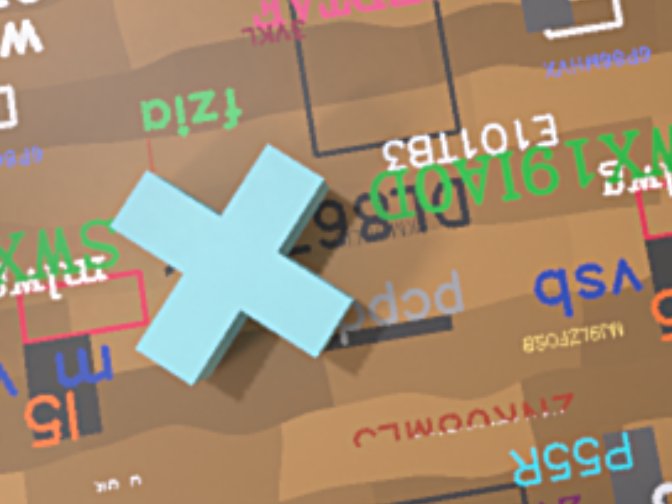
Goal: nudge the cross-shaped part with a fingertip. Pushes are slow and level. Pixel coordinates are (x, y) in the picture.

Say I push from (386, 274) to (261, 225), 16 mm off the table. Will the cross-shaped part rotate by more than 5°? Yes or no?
Yes
